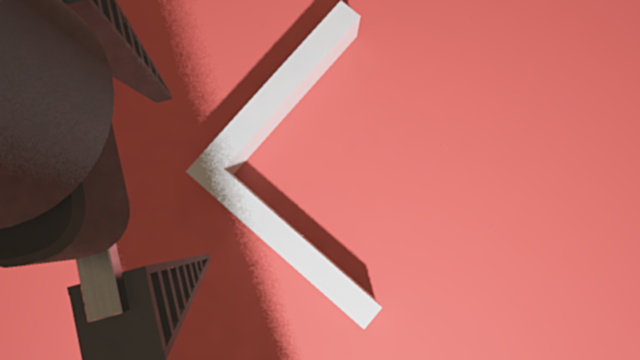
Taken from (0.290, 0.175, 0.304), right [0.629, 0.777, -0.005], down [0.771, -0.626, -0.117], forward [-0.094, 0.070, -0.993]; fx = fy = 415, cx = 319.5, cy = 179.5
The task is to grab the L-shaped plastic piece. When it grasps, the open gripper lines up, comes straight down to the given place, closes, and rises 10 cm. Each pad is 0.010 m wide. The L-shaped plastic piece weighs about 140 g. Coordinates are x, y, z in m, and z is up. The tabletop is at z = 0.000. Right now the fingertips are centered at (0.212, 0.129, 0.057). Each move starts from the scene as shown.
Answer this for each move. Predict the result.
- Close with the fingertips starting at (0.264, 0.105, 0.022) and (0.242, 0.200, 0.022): It's held firmly, and lifts cleanly.
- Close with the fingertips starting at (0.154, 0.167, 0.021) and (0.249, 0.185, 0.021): It's held firmly, and lifts cleanly.
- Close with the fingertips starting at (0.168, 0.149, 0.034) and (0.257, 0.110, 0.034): The fingers miss it, and close on air.
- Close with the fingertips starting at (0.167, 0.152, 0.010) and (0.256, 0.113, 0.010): It slips out as the fingers close.
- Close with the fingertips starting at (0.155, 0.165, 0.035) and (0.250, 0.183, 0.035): The fingers miss it, and close on air.
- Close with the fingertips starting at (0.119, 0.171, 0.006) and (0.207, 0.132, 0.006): A finger hits the L-shaped plastic piece on the way in.
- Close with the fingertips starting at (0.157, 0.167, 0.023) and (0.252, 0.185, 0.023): It's held firmly, and lifts cleanly.
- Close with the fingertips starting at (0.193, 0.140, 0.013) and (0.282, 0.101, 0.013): It slips out as the fingers close.
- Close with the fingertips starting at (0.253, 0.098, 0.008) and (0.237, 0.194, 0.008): It's held firmly, and lifts cleanly.
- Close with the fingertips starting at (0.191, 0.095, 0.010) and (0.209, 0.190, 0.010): A finger hits the L-shaped plastic piece on the way in.
